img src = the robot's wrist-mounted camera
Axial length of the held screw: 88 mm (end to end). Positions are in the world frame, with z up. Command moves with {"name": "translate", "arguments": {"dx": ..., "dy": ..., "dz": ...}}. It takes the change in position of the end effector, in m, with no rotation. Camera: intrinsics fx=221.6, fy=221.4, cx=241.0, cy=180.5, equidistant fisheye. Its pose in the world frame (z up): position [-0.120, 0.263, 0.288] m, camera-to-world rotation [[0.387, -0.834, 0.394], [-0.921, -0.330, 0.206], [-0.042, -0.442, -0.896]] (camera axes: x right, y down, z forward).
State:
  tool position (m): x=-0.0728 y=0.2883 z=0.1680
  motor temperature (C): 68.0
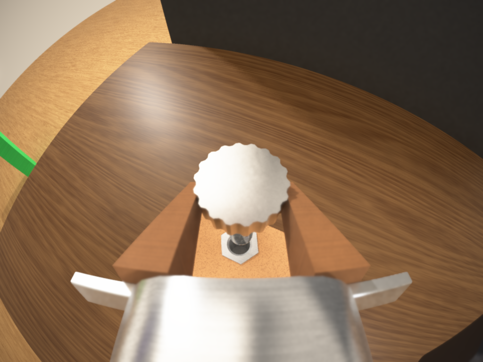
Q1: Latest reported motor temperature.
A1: 68.0 C
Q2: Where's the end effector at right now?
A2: x=-0.0728 y=0.2883 z=0.1680
